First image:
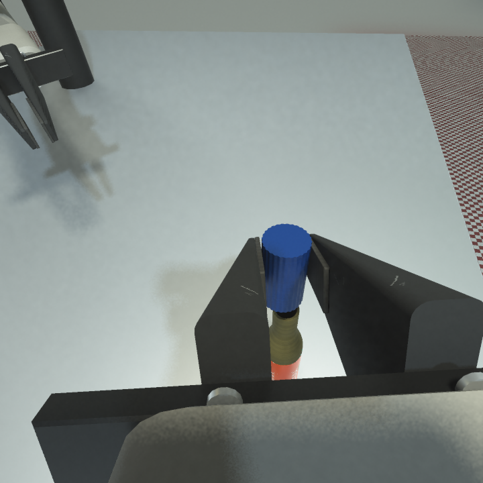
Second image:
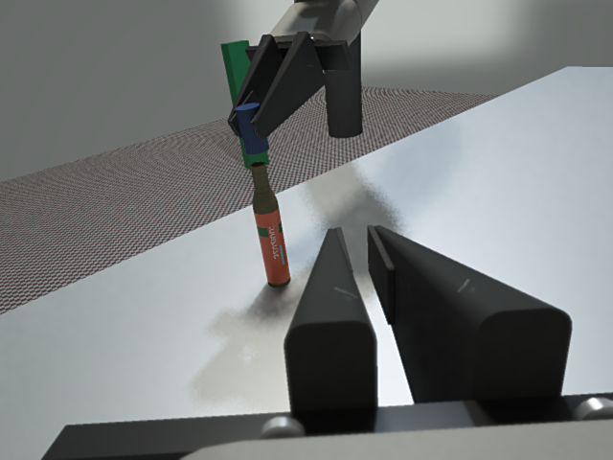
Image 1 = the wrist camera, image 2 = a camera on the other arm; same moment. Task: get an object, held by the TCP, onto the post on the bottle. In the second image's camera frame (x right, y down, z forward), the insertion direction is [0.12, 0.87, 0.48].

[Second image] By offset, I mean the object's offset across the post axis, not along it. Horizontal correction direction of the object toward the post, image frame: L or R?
L

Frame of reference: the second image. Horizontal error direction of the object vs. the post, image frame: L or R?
R

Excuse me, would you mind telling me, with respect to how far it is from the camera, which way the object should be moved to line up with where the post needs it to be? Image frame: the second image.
Farther from the camera

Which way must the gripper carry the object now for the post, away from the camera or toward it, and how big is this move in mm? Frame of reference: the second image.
Away from the camera, 1.6 mm.

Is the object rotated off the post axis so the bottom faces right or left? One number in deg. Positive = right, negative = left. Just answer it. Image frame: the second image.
3

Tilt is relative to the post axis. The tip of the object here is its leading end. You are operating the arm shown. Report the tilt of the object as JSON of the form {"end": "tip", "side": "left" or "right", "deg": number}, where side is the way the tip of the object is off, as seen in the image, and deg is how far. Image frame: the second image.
{"end": "tip", "side": "right", "deg": 3}

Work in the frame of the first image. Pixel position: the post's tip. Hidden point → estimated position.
[286, 308]

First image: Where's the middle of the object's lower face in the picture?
[281, 294]

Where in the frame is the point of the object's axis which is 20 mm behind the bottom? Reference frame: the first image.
[284, 260]

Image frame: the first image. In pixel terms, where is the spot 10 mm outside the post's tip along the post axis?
[287, 295]

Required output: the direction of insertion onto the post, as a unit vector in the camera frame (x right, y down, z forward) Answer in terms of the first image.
[0.05, 0.69, 0.72]

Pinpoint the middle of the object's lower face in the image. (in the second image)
[257, 150]

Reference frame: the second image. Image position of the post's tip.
[257, 163]

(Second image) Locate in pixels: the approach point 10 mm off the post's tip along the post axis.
[255, 150]

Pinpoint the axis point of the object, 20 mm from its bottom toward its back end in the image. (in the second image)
[251, 122]

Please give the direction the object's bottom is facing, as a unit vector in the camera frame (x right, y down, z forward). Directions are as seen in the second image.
[0.16, 0.85, 0.51]

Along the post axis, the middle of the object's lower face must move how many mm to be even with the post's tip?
10.6 mm

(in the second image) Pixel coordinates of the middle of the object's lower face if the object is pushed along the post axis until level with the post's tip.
[260, 164]

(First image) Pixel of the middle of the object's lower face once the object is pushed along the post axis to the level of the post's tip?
[280, 308]

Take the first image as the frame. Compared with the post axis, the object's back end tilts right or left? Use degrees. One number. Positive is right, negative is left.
1
